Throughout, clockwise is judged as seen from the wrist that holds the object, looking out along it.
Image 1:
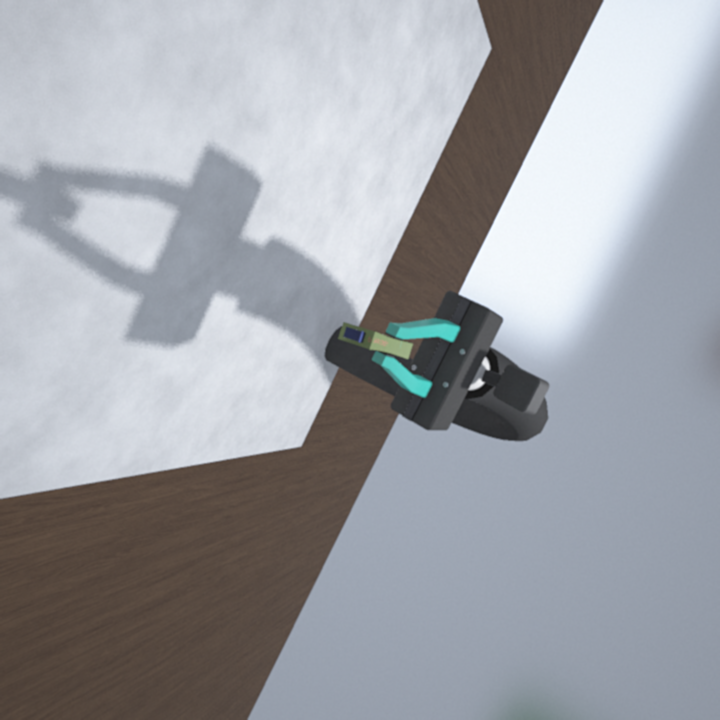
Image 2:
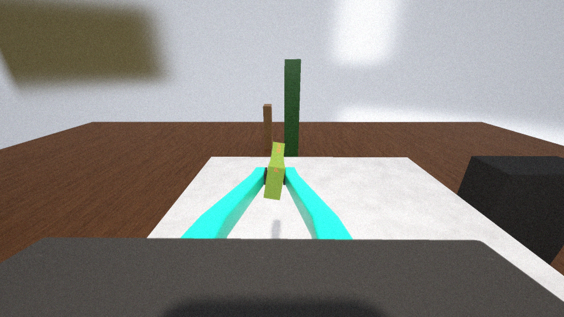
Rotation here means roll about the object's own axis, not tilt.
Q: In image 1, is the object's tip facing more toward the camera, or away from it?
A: Toward

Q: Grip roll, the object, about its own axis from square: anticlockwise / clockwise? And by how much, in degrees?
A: Clockwise, 9°
